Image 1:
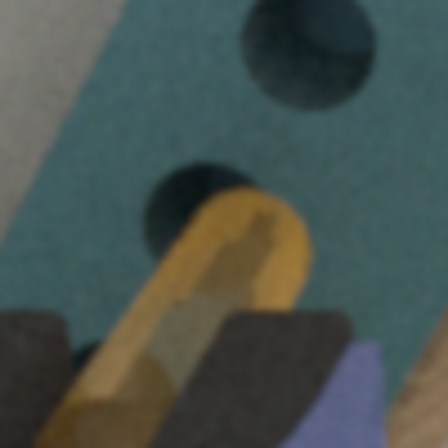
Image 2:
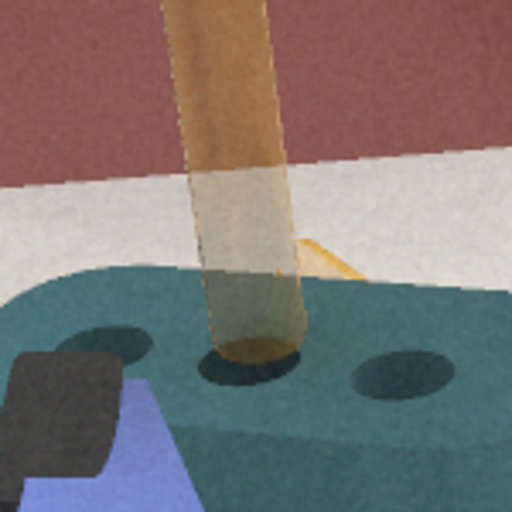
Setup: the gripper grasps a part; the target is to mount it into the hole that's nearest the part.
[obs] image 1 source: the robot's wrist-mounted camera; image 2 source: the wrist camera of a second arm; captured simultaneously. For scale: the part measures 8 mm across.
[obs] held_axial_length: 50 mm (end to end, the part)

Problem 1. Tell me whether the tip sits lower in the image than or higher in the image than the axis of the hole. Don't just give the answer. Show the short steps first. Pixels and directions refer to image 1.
Tip at [250, 248], hole at [209, 227]
Gap along the axis ≈ 0.2 mm
Pushed straight in, it lands at [251, 247]
Its miss has a component of 20.4 px down in the image
Scale that way ≈ 15.14 px/mm
Offset = 20.4 / 15.14 = 1.3 mm
So: lower
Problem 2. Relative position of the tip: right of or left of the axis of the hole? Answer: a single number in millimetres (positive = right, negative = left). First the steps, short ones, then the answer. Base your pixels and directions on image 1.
Tip at [250, 248], hole at [209, 227]
Gap along the axis ≈ 0.2 mm
Pushed straight in, it lands at [251, 247]
Its miss has a component of 41.0 px right
Scale that way ≈ 15.42 px/mm
Offset = 41.0 / 15.42 = 2.7 mm
So: 2.7
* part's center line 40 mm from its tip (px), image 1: [147, 416]
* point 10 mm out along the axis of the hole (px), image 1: [184, 262]
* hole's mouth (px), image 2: [249, 361]
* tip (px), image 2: [260, 343]
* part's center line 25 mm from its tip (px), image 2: [222, 63]
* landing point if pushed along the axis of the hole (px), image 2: [260, 345]
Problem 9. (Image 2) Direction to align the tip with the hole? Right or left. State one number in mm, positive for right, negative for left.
-1.2
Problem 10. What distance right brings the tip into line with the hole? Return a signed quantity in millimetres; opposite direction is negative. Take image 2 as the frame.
-1.2
